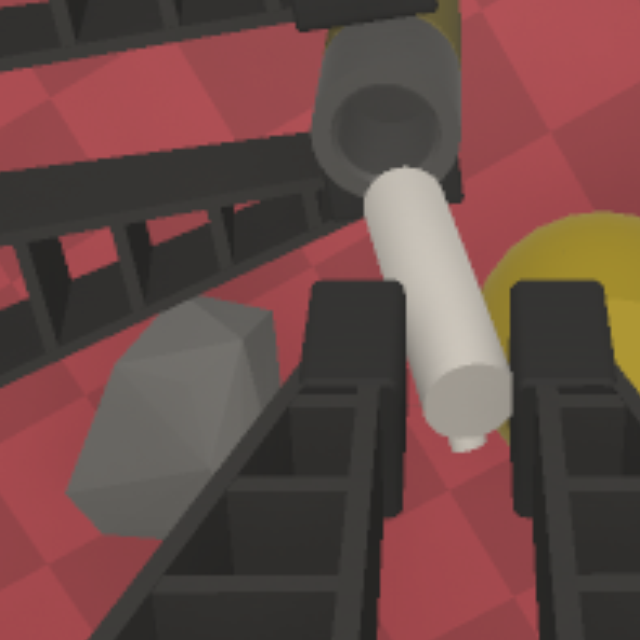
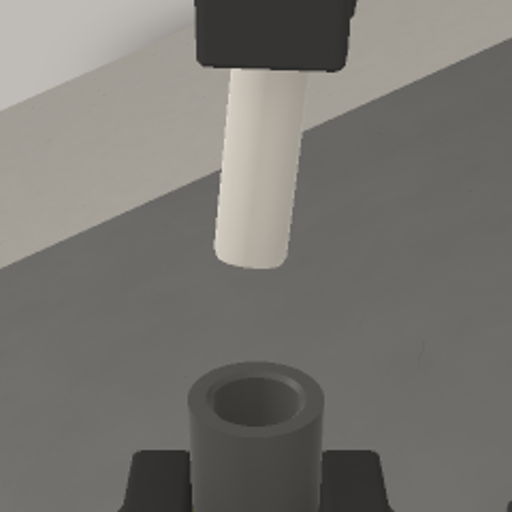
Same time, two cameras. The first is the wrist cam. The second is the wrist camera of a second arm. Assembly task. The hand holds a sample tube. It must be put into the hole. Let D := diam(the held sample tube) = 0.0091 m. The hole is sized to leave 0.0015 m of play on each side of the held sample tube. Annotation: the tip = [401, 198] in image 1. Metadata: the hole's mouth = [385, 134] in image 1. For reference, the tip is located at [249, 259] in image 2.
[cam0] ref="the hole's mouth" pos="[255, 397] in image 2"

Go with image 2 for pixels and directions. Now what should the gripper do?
Swing the sample tube's tail end 6° to the left and 11° toward the viewer, pivoting on its tip. Shift the sample tube 2.6 mm toward the viewer. Then push it straight in.
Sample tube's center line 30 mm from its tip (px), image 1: [456, 361]
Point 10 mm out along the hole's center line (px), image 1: [382, 171]
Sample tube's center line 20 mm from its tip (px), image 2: [268, 91]
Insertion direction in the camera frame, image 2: [0.00, 0.79, 0.61]
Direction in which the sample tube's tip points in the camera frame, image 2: [-0.11, 0.89, 0.44]
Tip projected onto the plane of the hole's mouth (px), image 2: [250, 386]
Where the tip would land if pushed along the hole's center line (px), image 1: [406, 126]
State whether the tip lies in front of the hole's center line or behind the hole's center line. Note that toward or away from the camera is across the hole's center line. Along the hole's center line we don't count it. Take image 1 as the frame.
In front
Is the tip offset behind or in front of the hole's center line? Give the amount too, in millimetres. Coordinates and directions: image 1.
In front, 1.3 mm
